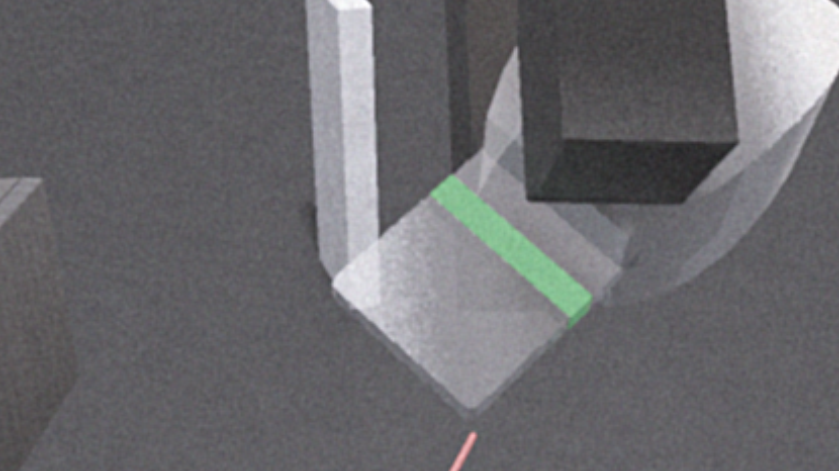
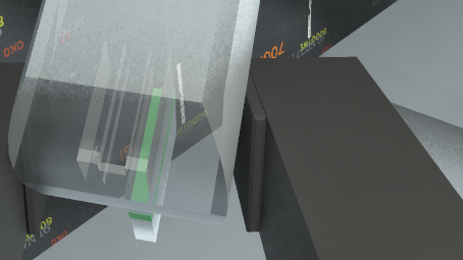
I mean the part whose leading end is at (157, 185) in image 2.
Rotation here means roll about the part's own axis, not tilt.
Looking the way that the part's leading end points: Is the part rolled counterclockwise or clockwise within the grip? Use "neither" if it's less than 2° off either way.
clockwise
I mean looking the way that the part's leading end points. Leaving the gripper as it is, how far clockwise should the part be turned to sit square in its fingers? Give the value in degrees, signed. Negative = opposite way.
-12
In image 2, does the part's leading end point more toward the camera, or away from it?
away
